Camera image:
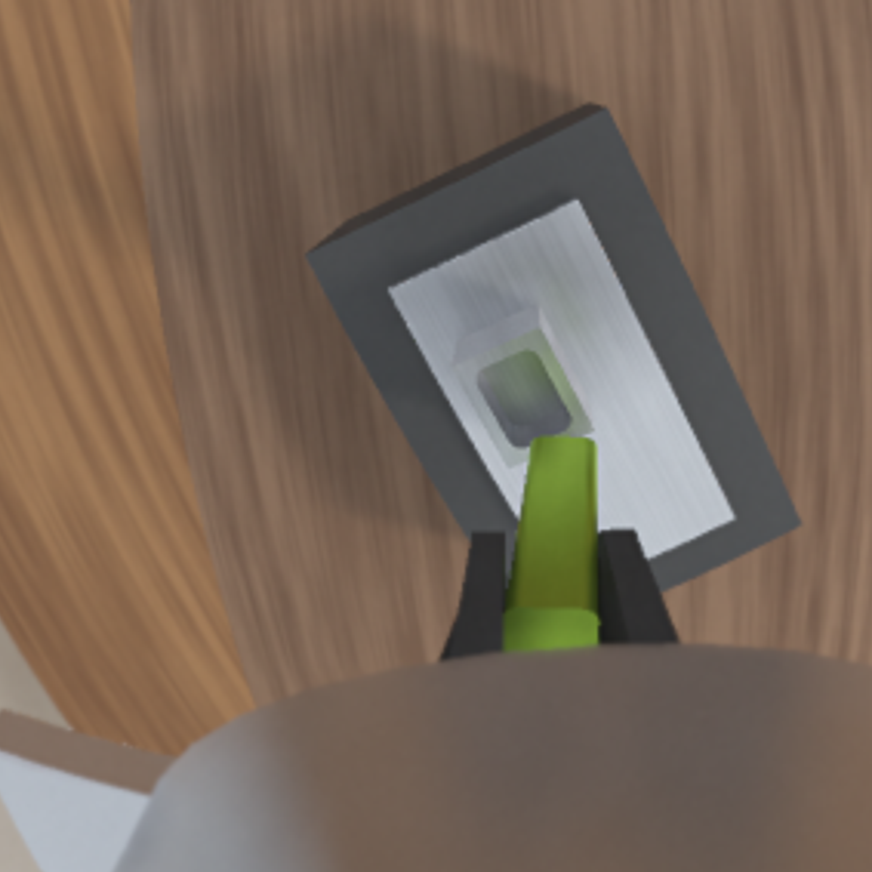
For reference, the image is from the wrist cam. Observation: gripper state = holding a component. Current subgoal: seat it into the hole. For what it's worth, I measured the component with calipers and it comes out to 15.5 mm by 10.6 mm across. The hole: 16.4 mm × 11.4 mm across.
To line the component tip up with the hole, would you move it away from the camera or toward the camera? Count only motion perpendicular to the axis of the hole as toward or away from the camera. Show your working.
Tip at (563, 478), hole at (523, 400)
Gap along the axis ≈ 7.9 mm
Pushed straight in, it lands at (560, 456)
Its miss has a component of 58.8 px away from the camera
Scale that way ≈ 5.27 px/mm
Offset = 58.8 / 5.27 = 11.2 mm
Final answer: toward

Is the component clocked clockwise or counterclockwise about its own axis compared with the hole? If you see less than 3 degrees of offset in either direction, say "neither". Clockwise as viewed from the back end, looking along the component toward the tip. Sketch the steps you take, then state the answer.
Across its tip, its midline runs from (530, 477) to (596, 478)
Matched to the hole, that would run from (533, 489) to (593, 466)
So it's rolled about 26° clockwise
Final answer: clockwise

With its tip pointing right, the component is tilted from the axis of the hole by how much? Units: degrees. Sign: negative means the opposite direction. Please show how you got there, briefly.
Tip at (563, 478)
30 mm back along its center line: (555, 589)
If it were straight, that would be at (575, 583)
The difference has a component of 21.2 px left
At about 7.9 px/mm, that's 21.2 / 7.9 = 2.7 mm
Its back end leans asin(2.7 / 30) = 5° that way, so its tip points right
Final answer: 5

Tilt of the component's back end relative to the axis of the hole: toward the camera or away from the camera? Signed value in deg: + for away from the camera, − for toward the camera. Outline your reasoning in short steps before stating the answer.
Tip at (563, 478)
30 mm back along its center line: (555, 589)
If it were straight, that would be at (575, 583)
The difference has a component of 4.8 px away from the camera
At about 5.97 px/mm, that's 4.8 / 5.97 = 0.8 mm
Its back end leans asin(0.8 / 30) = 2° that way, so its tip points toward the camera
Final answer: 2

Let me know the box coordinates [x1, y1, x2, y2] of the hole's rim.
[470, 345, 576, 452]

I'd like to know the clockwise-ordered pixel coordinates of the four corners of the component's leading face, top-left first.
(530, 435), (597, 437), (594, 517), (530, 516)

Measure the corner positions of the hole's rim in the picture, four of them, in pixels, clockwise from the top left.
(470, 373), (533, 345), (576, 425), (514, 452)

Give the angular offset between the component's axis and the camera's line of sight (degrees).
30 degrees

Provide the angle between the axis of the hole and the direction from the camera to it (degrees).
23 degrees
